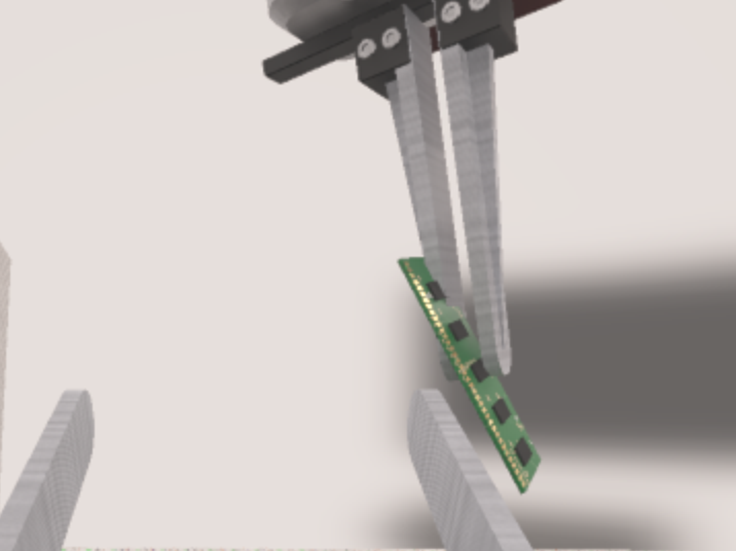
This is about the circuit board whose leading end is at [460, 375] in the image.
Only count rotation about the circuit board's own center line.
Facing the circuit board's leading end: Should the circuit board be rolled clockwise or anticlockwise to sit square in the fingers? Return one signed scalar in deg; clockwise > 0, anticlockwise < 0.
+19
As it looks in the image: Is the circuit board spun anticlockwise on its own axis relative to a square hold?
Yes
